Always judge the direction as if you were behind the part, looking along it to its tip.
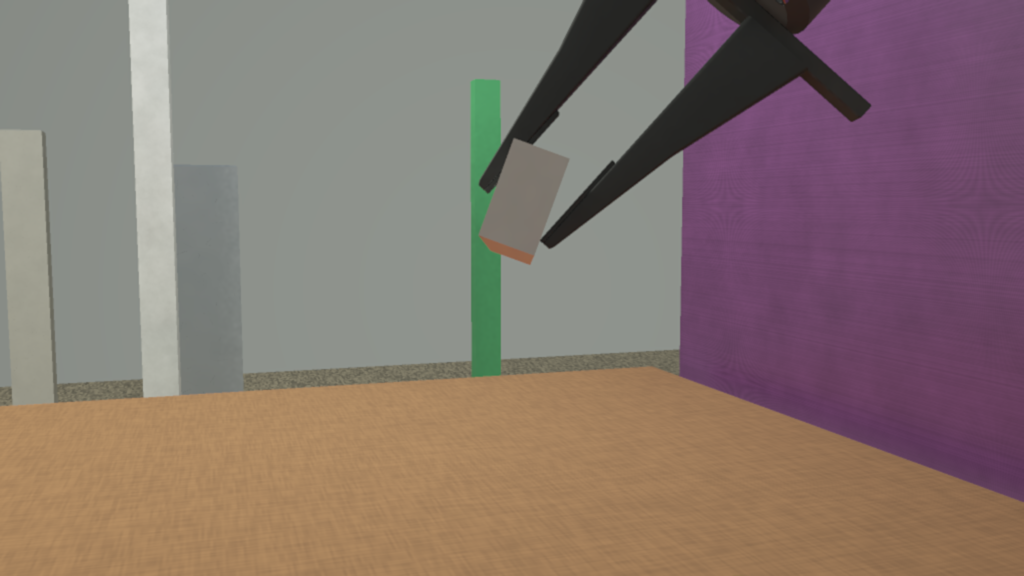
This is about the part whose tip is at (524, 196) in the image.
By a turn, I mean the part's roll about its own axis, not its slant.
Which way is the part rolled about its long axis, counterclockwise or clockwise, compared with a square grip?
Clockwise
